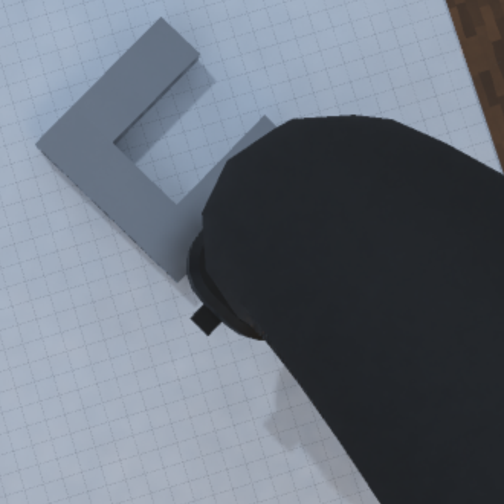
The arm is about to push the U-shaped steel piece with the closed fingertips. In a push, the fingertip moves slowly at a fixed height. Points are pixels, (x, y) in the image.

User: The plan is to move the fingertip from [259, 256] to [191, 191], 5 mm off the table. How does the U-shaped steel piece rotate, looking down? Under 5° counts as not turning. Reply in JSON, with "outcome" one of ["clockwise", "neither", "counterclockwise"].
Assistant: {"outcome": "neither"}
